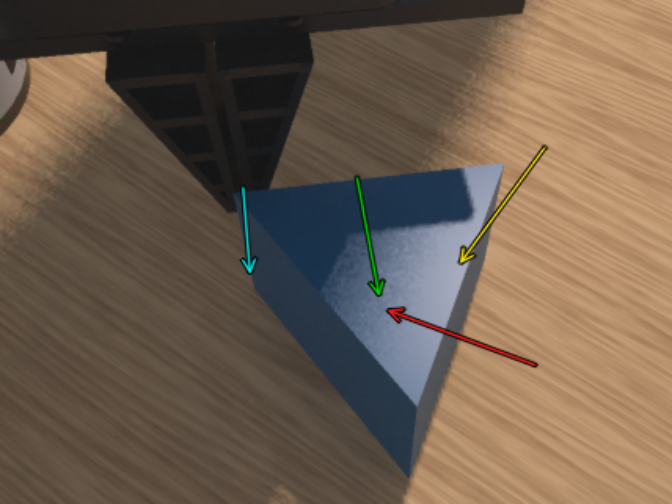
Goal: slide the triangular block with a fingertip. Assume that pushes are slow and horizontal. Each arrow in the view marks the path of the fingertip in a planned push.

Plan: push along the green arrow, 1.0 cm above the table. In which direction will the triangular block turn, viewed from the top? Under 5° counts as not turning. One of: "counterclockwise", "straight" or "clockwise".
straight
